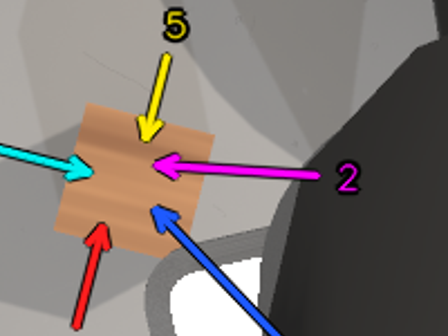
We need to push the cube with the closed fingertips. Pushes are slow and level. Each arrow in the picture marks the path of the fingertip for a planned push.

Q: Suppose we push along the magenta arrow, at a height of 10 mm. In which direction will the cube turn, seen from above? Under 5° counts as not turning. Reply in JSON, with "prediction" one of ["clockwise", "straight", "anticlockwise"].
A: {"prediction": "anticlockwise"}
